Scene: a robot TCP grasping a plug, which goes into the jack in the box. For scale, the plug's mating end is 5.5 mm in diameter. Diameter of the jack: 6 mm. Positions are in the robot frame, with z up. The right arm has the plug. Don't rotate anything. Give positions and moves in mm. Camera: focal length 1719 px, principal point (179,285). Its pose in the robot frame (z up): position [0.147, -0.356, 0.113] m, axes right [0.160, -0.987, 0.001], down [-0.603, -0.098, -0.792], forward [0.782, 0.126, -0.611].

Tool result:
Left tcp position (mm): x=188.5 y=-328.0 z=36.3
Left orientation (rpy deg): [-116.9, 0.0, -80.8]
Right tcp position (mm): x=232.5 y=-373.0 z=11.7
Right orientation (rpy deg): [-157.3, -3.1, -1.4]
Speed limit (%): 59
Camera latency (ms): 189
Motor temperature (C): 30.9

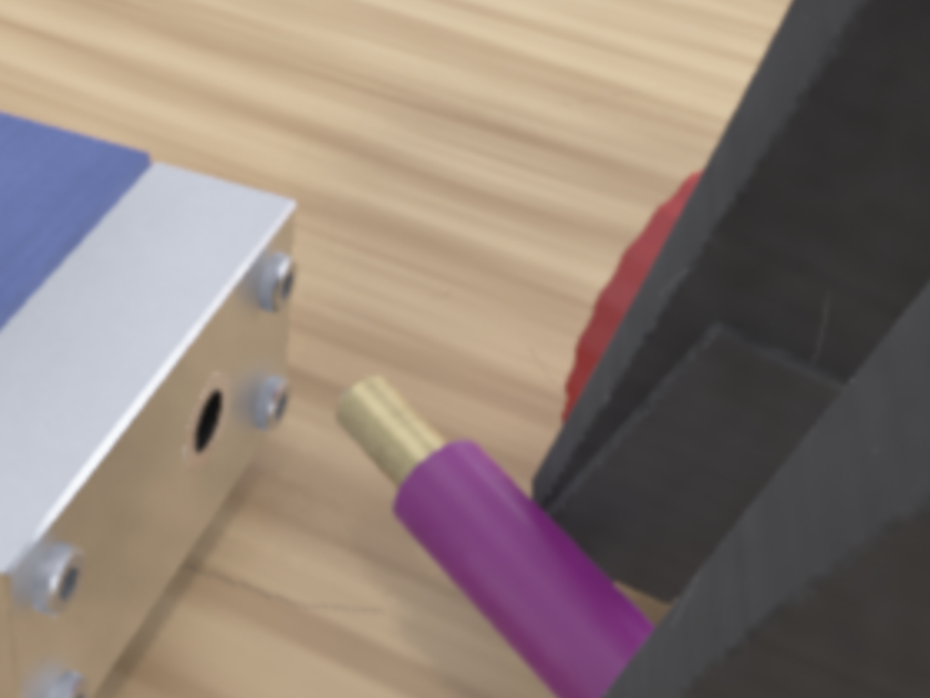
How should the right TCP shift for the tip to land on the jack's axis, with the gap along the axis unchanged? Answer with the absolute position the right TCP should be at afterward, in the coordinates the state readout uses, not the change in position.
x=231.5 y=-372.7 z=4.4
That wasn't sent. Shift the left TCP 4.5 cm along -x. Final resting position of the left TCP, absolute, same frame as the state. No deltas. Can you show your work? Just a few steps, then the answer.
Now at x=188.5 y=-328.0 z=36.3
Move by x=-45.0 y=0.0 z=0.0
x: 188.5 - 45.0 = 143.5
y: -328.0 + 0.0 = -328.0
z: 36.3 + 0.0 = 36.3
Answer: x=143.5 y=-328.0 z=36.3
